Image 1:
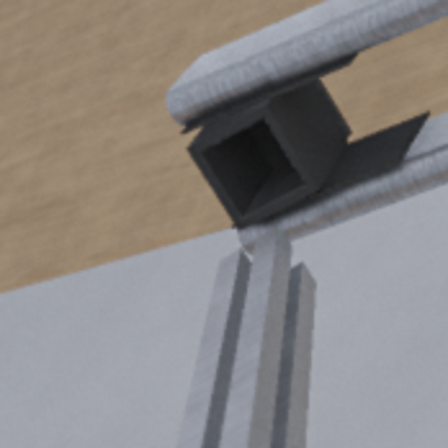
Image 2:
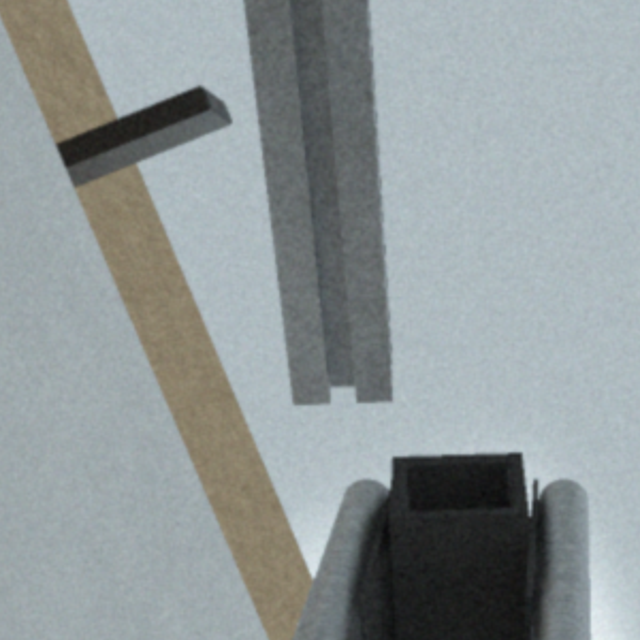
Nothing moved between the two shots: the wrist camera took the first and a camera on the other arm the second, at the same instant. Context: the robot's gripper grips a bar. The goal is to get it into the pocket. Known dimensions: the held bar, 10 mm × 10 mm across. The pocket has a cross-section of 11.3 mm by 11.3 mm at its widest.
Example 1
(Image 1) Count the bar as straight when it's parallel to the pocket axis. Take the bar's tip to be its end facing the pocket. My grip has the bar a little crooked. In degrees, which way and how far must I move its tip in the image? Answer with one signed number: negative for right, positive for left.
-12°
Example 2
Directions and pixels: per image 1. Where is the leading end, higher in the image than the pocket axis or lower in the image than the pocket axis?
lower
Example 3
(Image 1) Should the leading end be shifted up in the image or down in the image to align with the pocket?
up
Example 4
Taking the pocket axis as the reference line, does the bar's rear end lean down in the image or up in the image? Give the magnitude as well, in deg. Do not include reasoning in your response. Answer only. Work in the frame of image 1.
up, 7°
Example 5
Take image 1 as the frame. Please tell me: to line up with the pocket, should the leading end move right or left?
left
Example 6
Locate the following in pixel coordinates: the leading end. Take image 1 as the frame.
[268, 271]
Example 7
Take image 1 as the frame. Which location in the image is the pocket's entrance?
[252, 169]
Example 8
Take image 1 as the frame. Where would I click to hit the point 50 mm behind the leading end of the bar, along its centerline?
[249, 398]
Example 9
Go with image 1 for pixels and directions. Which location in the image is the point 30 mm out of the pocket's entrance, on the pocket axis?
[195, 251]
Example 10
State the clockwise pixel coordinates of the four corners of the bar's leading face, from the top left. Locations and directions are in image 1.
[219, 260], [278, 224], [316, 282], [258, 317]
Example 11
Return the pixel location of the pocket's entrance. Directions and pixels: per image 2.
[458, 483]
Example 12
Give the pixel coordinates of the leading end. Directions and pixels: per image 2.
[343, 374]
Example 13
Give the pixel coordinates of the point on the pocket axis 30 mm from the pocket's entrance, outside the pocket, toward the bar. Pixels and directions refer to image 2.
[448, 209]
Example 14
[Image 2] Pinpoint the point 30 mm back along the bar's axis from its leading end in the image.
[318, 103]
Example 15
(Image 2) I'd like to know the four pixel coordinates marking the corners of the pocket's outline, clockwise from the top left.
[406, 462], [508, 459], [513, 506], [404, 509]
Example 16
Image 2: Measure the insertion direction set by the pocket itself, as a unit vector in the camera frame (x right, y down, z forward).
[-0.01, 0.88, 0.48]
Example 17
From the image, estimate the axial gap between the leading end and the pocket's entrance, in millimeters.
13 mm
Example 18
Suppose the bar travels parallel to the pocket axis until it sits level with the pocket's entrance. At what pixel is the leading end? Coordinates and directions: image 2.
[352, 483]
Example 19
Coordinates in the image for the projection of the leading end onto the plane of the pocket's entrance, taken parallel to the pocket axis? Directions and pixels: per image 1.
[288, 236]
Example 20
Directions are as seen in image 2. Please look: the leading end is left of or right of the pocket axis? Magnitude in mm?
left, 11 mm
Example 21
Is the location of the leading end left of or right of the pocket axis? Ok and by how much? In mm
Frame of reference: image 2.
left, 11 mm
